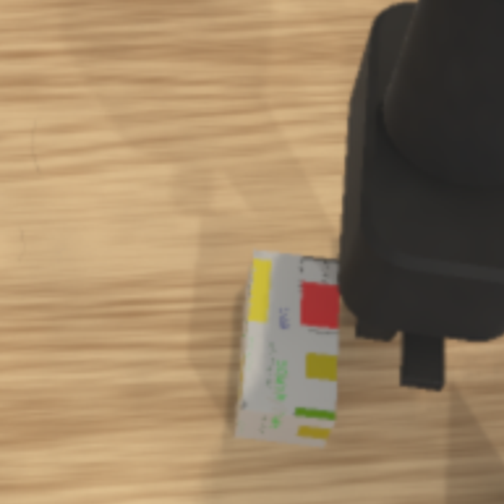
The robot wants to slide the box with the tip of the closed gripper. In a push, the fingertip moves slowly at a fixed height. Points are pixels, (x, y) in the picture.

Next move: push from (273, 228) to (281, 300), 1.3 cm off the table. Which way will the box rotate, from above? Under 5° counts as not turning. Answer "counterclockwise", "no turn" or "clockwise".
no turn
